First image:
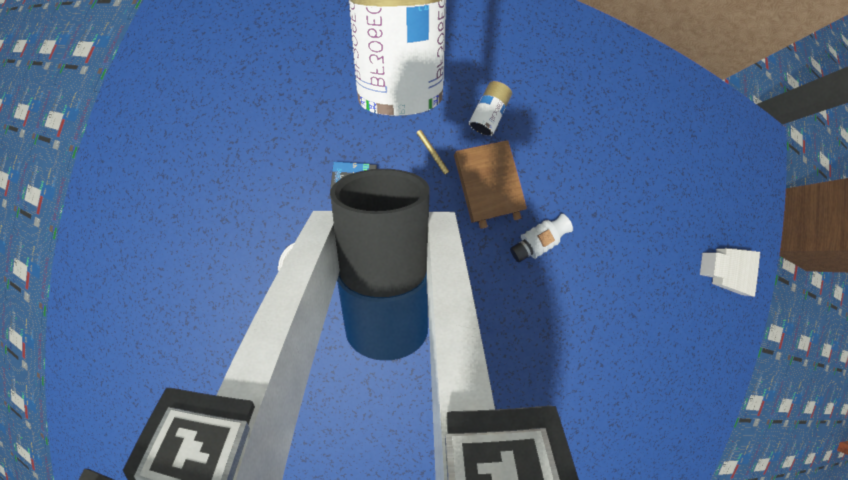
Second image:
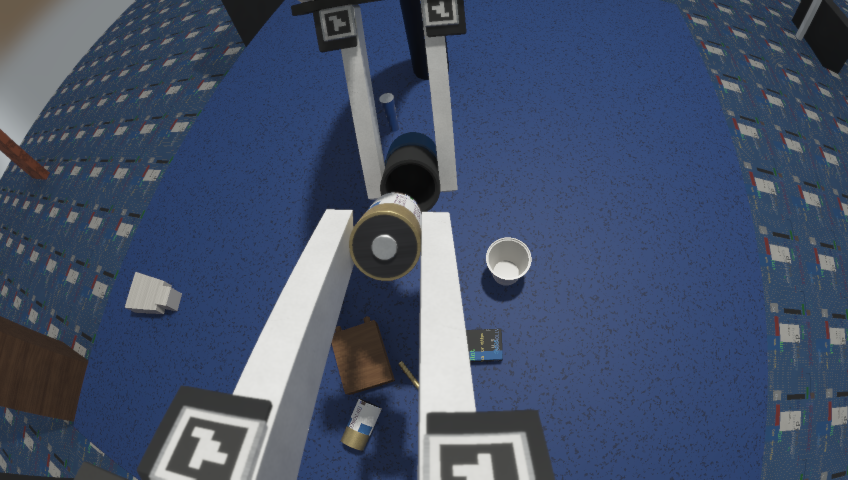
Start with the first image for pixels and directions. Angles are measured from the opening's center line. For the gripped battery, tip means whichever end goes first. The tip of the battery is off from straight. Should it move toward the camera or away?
toward

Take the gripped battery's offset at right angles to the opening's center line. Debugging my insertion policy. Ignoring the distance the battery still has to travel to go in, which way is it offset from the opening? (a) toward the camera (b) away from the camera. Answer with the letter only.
b

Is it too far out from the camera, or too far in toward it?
Too far out from the camera, 3.4 mm.

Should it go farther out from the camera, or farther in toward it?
Farther in toward the camera, 3.4 mm.

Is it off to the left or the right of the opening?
right

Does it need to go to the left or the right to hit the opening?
left

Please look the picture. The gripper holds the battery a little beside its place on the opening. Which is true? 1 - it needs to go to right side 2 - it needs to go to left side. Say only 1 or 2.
2

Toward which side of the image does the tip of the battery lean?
Right

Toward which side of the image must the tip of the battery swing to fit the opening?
Left
